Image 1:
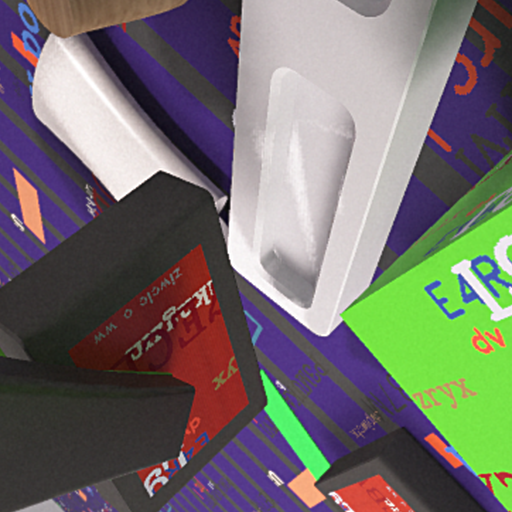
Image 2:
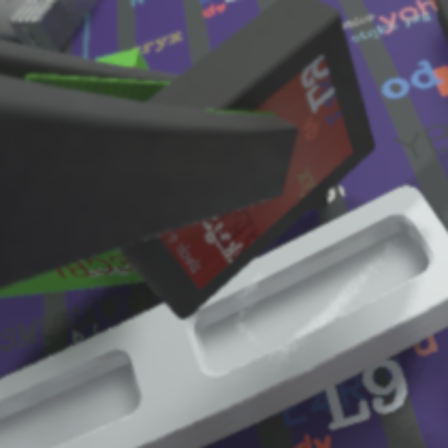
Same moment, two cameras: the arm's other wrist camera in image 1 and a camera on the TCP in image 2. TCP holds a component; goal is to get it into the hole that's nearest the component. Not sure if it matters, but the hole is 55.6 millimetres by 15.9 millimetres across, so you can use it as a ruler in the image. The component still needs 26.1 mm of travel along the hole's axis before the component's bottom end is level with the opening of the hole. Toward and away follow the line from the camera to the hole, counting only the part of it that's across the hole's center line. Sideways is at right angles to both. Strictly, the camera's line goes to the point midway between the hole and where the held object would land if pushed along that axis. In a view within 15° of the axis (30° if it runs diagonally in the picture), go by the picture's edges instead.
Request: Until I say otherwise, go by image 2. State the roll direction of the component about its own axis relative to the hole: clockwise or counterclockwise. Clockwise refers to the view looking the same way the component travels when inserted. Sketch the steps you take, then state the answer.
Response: Across its leading end, its midline runs from (166, 302) to (355, 133)
Matched to the hole, that would run from (149, 271) to (380, 157)
So it's rolled about 20° counterclockwise
So: counterclockwise
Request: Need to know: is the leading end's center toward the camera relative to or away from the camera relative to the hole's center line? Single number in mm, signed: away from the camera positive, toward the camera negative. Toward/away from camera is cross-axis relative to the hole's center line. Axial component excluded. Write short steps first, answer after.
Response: Image 2: leading end at (264, 215), hole at (308, 294)
Image 1: leading end at (221, 301), hole at (294, 208)
Let g be the gap along the axis, d the offset away from image 2's camera, and s the offset to the right in image 2
s ≈ -0.3 mm
In image 2 it looks 17.8 mm out along the axis: 0.52 g + 0.86 d = 17.8
In image 1 it looks 20.3 mm out along the axis: 0.83 g - 0.25 d + 0.49 s = 20.3
Solving: g = 26.1 mm, d = 4.9 mm
So: 4.9
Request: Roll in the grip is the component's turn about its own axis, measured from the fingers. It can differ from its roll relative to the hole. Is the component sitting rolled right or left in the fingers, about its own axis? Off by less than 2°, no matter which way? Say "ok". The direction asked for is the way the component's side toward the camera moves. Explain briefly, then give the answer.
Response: Across its leading end, its midline runs from (166, 302) to (355, 133)
Square in the fingers, that would run from (175, 310) to (346, 128)
So it's rolled about 6° left
So: left
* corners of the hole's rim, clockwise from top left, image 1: (278, 67), (353, 118), (305, 309), (254, 268)
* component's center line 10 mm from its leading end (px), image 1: (182, 335)
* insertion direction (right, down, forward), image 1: [0.69, -0.64, 0.34]
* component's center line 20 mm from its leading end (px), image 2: (232, 152)
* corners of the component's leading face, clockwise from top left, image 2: (150, 283), (336, 121), (376, 147), (184, 321)
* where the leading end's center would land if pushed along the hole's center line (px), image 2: (298, 278)
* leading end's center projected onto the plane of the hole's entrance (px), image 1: (314, 221)
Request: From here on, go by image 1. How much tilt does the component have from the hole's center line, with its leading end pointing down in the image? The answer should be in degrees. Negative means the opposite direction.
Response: 0
